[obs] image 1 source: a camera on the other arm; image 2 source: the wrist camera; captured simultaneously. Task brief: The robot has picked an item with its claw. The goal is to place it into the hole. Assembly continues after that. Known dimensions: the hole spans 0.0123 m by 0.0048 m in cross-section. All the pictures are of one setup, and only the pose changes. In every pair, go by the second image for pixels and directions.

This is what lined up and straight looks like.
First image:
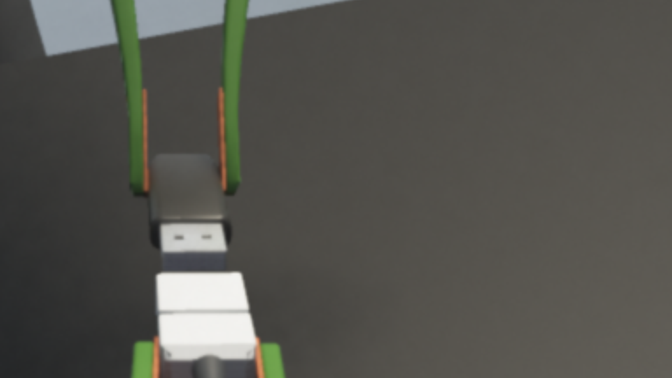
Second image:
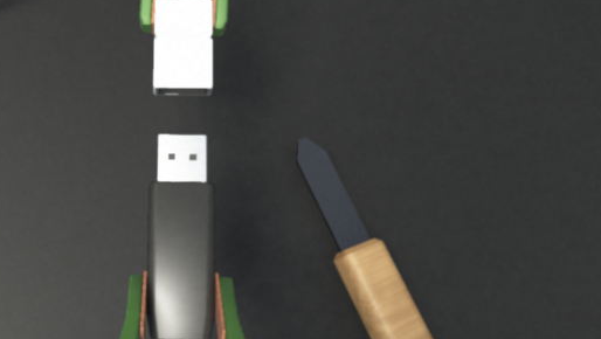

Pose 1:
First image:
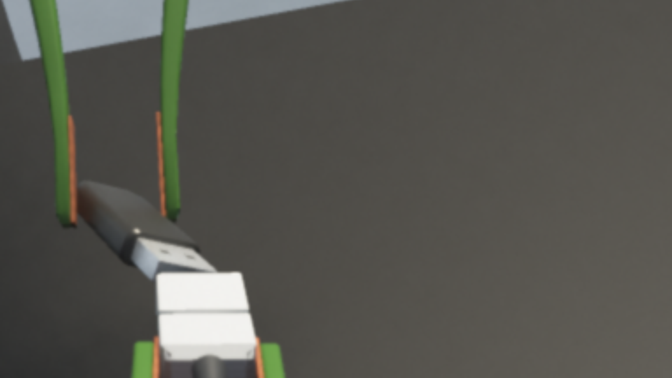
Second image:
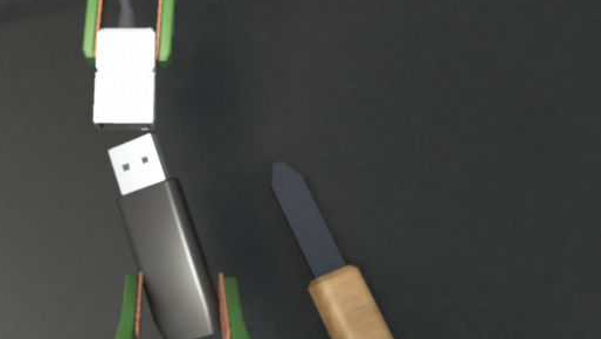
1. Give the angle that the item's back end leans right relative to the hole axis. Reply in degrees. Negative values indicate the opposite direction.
19
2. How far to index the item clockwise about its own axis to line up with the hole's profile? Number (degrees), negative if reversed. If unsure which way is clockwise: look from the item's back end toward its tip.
20
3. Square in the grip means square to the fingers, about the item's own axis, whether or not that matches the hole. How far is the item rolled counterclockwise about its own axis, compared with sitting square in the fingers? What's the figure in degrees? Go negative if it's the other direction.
22
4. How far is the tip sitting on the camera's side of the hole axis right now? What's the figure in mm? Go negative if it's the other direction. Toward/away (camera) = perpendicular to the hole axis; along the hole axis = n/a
0.8
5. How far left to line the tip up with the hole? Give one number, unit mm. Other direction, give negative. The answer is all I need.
2.0
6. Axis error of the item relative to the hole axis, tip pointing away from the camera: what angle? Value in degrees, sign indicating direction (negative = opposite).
-3
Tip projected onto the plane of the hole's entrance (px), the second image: (132,125)
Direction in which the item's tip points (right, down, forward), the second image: [-0.30, -0.93, 0.20]

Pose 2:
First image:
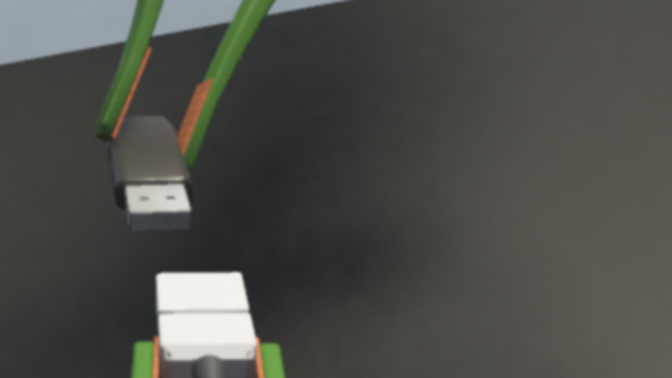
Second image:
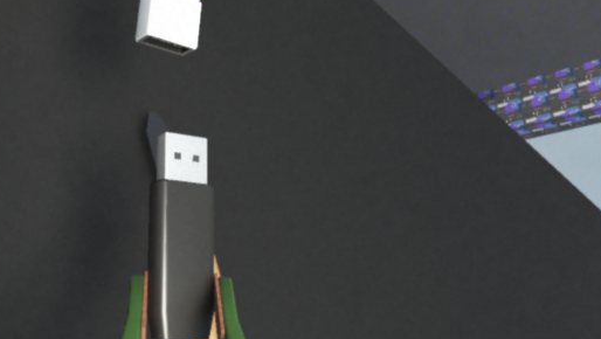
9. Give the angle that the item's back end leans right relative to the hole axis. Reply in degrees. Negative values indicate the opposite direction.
5
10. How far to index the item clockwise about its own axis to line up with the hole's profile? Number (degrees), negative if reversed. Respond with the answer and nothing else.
1
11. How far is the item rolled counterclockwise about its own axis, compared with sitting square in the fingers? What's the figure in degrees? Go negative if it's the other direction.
-29
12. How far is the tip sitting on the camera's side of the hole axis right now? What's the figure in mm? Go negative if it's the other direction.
-0.3
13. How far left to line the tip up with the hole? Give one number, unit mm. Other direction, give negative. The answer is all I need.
6.7
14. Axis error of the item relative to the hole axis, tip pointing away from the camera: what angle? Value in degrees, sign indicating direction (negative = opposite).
0
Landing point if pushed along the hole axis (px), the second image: (191,48)
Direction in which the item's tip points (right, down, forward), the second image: [0.03, -0.96, 0.26]

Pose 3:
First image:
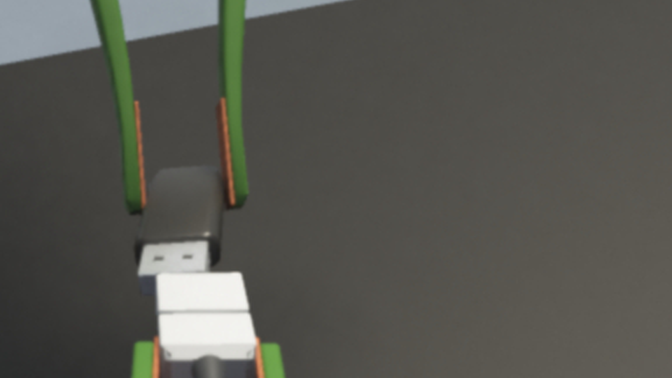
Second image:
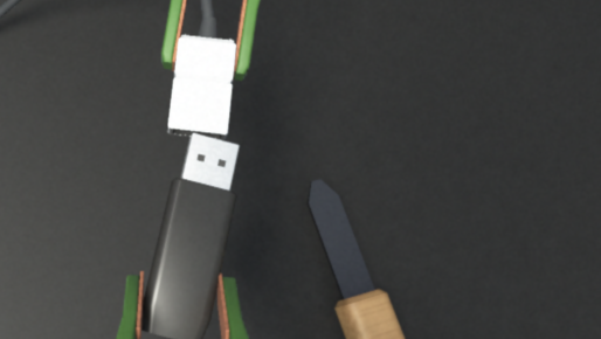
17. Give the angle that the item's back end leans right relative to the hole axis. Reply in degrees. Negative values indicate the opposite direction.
-6
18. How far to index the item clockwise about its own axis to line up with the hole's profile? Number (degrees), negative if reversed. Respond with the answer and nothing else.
-7
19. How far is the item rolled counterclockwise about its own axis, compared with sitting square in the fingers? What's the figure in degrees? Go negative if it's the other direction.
-7
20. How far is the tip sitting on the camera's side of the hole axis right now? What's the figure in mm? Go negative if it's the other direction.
0.7
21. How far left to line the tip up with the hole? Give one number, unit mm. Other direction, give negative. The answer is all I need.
4.6
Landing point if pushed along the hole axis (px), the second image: (215,135)
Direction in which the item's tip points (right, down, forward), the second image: [0.24, -0.94, 0.25]

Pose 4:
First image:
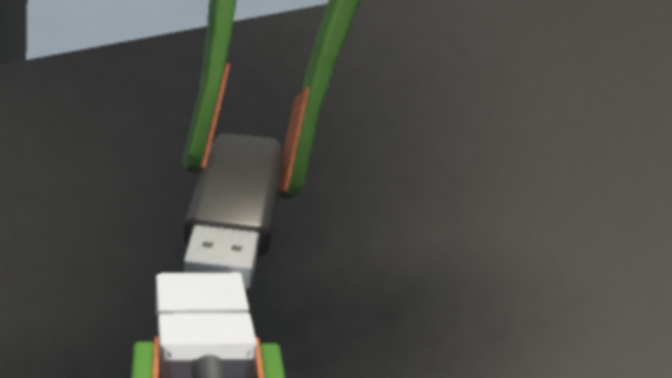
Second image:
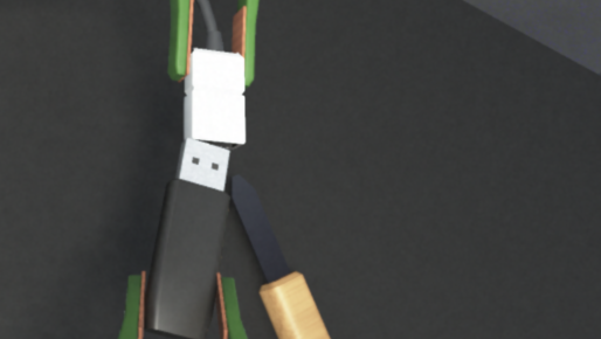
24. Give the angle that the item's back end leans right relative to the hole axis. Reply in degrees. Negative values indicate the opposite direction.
-9
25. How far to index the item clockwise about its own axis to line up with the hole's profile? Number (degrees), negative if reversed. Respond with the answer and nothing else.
2
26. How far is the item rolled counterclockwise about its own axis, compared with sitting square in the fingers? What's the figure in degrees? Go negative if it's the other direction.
-17
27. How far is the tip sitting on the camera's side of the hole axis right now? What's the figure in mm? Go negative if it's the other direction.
3.5
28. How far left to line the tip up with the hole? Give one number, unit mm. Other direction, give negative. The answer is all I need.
-2.3
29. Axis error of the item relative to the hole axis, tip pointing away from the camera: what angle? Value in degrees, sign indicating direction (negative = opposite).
11
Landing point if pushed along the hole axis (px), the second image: (205,140)
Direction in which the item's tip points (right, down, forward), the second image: [0.19, -0.88, 0.43]
